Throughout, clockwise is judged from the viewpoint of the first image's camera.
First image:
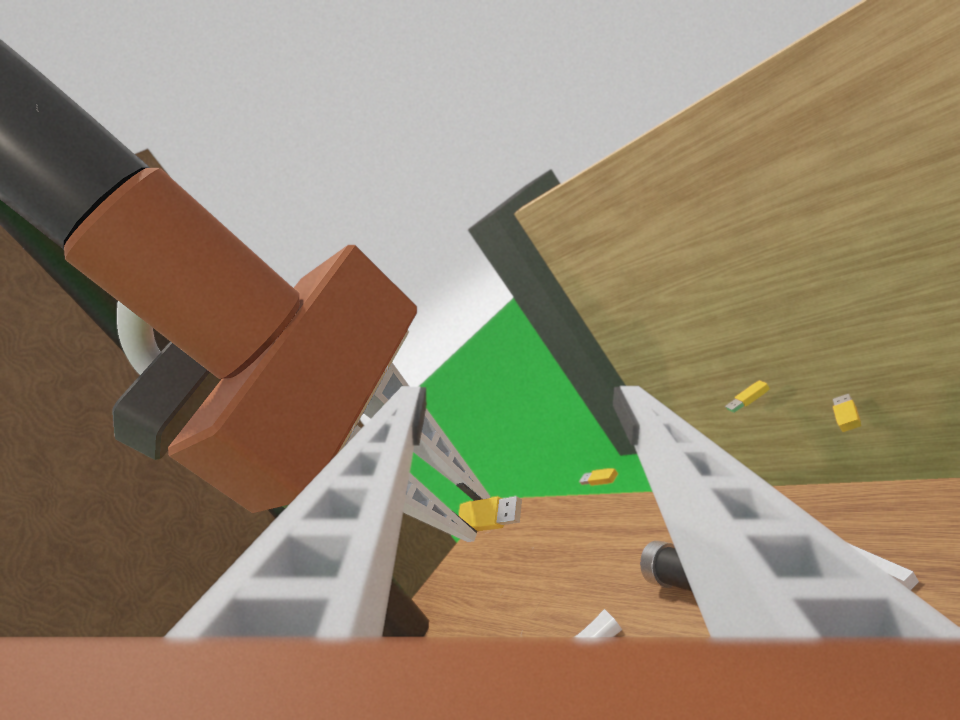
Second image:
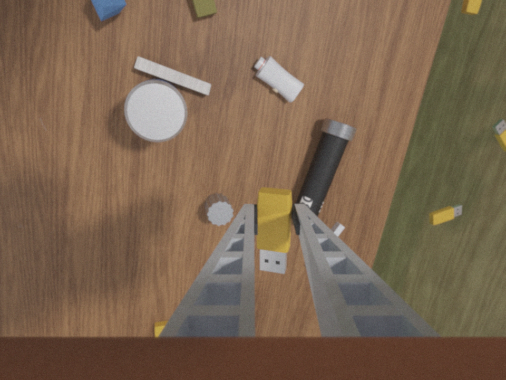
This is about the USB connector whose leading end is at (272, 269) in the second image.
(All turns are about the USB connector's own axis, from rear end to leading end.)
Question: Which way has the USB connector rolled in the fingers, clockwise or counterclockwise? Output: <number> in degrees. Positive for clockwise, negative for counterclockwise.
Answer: -15
